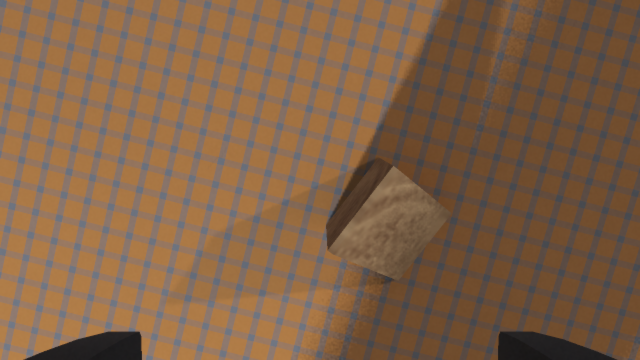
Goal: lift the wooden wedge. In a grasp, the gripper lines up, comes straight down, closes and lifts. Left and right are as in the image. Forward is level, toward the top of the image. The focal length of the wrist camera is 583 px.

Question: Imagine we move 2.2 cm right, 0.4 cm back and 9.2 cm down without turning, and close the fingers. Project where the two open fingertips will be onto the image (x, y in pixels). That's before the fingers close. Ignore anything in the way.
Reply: (270, 269) and (483, 269)

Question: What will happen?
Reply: It slips out as the fingers close.

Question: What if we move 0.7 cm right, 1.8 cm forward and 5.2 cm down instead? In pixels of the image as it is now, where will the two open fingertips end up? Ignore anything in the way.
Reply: (209, 235) and (470, 234)

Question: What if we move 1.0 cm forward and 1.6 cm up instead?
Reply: (116, 335) and (523, 335)
